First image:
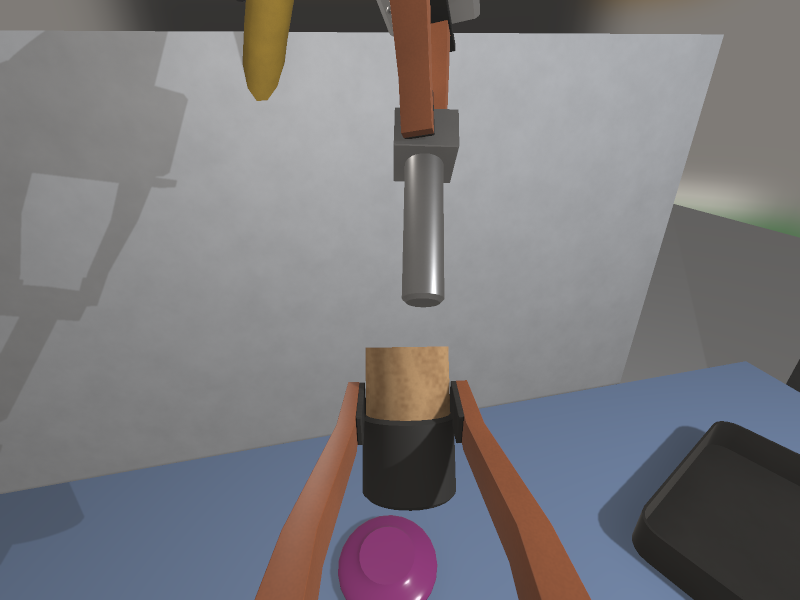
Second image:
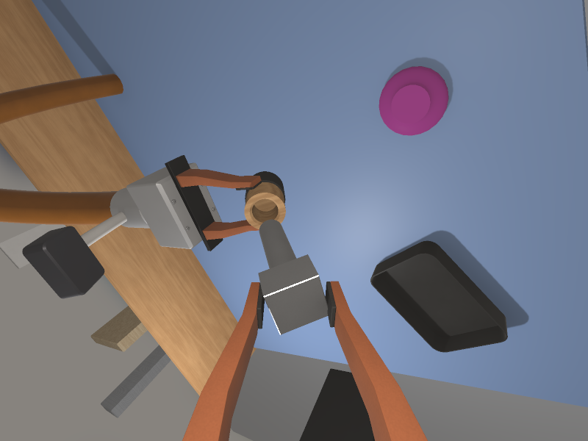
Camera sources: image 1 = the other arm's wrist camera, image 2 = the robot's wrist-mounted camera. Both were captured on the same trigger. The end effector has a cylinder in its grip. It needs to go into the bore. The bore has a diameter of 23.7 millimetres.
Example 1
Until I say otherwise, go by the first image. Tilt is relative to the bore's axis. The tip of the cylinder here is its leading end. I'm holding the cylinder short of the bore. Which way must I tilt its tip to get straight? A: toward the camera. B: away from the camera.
B
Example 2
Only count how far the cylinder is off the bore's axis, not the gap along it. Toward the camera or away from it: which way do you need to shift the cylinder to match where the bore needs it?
Toward
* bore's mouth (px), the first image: [406, 347]
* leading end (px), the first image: [422, 303]
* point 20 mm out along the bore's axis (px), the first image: [406, 303]
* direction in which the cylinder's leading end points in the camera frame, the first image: [-0.02, 0.96, -0.27]
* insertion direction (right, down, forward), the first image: [0.01, 0.99, -0.12]
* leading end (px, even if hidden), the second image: [270, 229]
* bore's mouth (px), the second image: [265, 212]
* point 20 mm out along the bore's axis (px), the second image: [265, 221]
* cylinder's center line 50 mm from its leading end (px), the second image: [282, 261]
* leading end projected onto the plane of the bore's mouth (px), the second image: [270, 218]
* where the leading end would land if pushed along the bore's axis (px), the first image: [423, 346]
